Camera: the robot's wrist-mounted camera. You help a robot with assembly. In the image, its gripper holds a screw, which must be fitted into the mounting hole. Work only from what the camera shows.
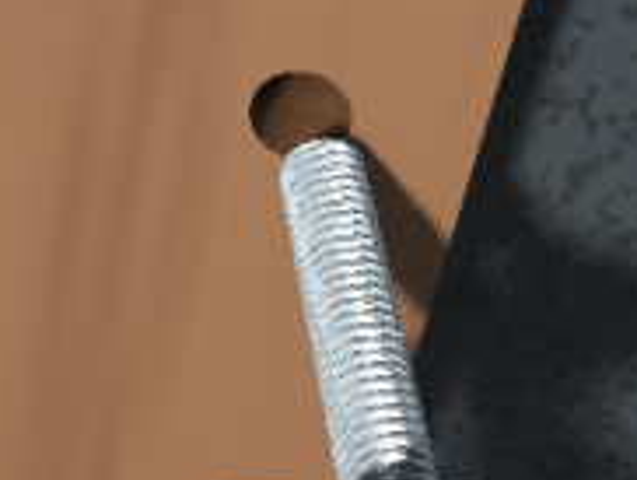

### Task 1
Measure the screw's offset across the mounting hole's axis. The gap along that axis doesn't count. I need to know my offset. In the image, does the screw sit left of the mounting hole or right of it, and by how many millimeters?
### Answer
Right of it, 1.9 mm

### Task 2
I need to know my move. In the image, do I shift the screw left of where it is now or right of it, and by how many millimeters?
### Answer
Left of it, 1.9 mm

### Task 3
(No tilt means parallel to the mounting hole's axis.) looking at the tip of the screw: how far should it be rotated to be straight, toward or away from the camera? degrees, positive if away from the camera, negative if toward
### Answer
+4°

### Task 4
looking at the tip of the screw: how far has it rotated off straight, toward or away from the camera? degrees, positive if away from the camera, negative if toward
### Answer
-4°

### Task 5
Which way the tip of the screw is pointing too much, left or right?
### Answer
It points too much to the left.

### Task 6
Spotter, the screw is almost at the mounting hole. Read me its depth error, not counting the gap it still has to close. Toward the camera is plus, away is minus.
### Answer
-2.4 mm

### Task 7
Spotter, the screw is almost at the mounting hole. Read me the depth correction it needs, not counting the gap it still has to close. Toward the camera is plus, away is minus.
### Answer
+2.4 mm
